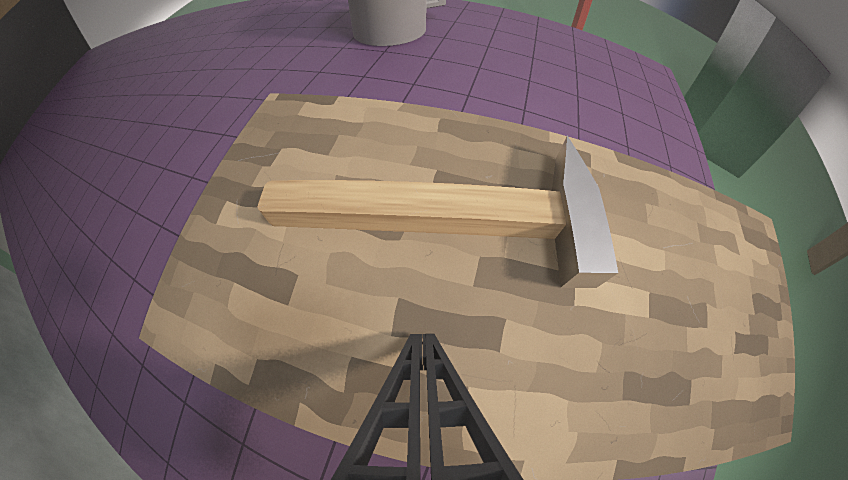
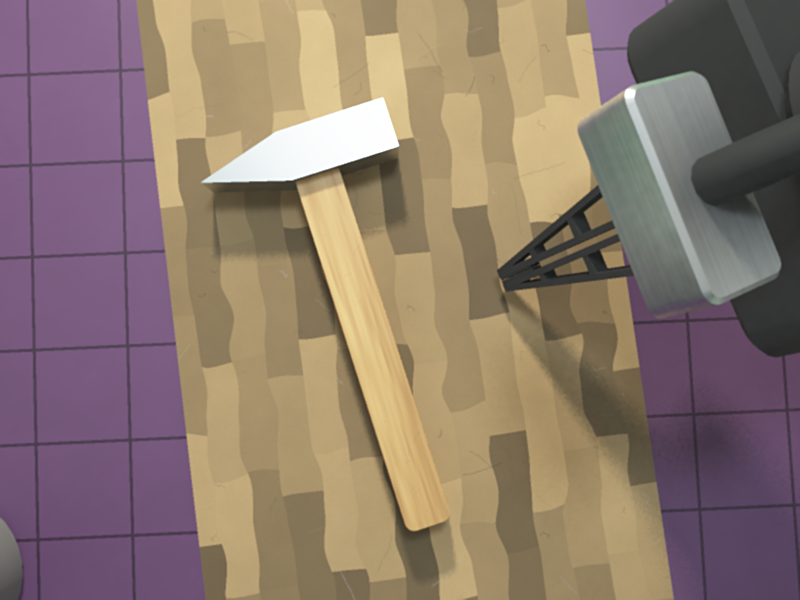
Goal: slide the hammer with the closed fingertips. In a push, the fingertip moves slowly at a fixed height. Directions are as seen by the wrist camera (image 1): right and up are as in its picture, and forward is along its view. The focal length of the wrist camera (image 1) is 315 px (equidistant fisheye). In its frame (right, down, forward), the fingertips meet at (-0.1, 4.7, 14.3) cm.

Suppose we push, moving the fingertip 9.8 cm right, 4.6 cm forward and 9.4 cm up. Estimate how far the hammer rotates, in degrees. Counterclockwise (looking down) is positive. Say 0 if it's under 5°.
-63

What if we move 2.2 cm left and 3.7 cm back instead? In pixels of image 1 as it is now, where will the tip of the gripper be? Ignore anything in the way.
(361, 370)
